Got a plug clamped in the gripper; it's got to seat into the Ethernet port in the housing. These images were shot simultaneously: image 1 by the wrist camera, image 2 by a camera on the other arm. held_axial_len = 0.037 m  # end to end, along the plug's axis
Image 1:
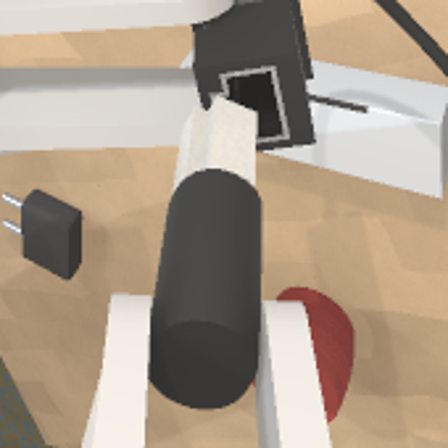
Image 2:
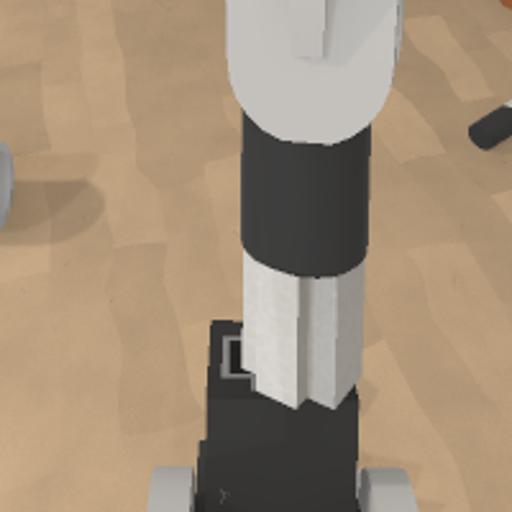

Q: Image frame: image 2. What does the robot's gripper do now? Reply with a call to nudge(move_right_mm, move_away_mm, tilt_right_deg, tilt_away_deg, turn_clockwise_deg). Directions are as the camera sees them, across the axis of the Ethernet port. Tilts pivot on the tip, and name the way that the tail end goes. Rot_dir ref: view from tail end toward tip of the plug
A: nudge(-2.7, 5.5, 0, 4, -35)
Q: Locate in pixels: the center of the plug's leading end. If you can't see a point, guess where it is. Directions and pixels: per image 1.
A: (221, 130)
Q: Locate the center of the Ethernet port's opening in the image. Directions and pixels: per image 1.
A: (255, 106)
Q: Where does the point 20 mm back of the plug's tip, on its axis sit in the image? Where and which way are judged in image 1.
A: (212, 236)
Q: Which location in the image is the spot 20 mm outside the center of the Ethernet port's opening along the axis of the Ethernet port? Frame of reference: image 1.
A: (262, 208)
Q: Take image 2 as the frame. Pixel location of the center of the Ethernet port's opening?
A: (278, 356)
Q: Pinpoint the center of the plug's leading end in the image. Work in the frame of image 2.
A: (301, 373)
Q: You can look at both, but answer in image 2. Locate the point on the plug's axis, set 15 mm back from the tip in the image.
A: (303, 248)
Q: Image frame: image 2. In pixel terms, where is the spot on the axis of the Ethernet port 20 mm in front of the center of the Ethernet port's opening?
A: (281, 194)
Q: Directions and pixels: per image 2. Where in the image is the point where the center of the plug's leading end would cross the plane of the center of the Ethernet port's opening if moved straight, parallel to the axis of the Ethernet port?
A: (301, 386)
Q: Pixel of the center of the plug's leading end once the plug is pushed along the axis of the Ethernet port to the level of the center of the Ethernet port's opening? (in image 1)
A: (221, 123)
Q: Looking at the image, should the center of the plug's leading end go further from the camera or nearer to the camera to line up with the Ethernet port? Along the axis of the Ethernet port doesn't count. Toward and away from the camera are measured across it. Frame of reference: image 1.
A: Nearer
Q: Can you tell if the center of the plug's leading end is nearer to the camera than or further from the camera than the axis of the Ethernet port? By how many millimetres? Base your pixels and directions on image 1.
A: Further, 3.1 mm
